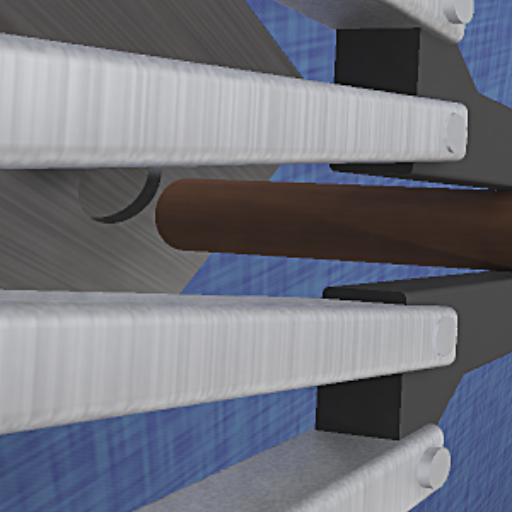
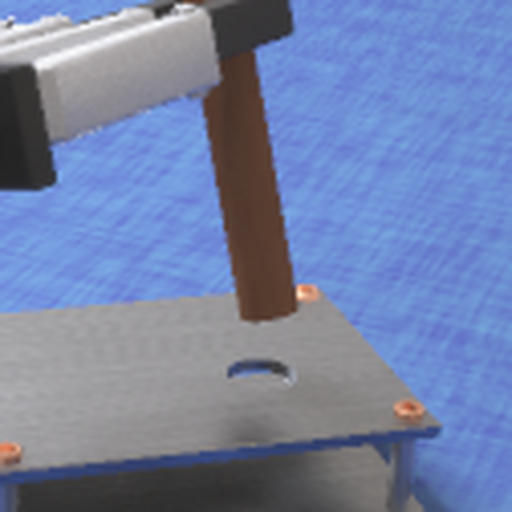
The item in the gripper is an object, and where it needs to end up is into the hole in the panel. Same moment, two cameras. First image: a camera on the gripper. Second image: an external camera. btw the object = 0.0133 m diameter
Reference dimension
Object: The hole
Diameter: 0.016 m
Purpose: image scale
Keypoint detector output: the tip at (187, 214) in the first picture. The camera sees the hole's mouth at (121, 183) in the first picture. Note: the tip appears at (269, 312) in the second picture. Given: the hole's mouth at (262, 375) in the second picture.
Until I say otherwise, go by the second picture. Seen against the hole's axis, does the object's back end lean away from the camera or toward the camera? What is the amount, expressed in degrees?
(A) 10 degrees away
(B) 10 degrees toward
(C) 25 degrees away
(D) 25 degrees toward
A
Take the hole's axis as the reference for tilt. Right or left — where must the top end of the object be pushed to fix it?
It must be pushed to the right.
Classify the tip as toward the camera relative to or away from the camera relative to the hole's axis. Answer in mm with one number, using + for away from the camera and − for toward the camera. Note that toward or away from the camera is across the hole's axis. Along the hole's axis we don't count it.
0
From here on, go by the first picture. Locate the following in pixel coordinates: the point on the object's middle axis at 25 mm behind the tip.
(304, 220)
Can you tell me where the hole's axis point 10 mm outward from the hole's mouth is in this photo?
(163, 201)
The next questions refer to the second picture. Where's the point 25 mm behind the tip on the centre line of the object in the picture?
(250, 204)
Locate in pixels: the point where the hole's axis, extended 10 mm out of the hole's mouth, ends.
(265, 335)
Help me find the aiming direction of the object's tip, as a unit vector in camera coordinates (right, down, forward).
[0.20, 0.96, 0.21]
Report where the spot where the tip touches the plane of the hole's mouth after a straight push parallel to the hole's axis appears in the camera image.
(264, 375)
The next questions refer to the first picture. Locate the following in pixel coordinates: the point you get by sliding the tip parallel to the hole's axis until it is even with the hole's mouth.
(122, 185)
